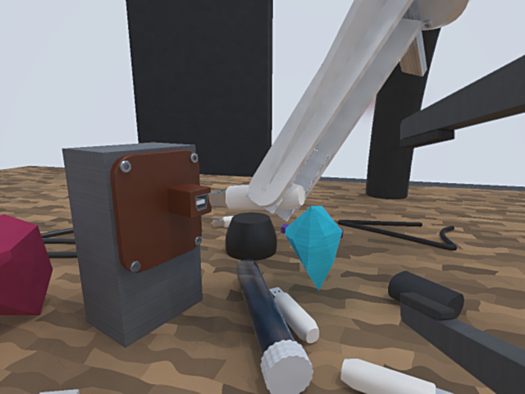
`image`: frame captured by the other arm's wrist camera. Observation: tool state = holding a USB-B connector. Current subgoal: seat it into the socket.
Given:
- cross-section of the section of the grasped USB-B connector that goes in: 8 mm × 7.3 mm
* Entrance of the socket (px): x=201, y=202
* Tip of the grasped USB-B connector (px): x=212, y=198
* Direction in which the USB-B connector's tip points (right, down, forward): [-0.89, 0.03, 0.46]
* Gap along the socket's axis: 9 mm
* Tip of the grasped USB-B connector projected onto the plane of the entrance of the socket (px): x=200, y=196
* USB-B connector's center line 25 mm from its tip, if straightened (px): x=248, y=204

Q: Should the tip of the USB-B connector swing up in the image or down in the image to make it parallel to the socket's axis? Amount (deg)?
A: 10° up

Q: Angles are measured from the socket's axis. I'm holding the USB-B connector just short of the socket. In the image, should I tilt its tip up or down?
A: Up

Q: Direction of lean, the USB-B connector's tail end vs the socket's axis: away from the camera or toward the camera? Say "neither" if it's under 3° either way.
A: Away

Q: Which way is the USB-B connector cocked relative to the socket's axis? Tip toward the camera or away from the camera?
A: Toward

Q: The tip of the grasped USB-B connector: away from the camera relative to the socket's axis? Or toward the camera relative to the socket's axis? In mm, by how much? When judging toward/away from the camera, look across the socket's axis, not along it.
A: 2 mm toward

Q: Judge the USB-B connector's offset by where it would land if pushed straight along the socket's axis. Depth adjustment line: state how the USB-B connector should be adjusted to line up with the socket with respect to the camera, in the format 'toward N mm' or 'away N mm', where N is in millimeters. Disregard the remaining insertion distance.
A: away 2 mm
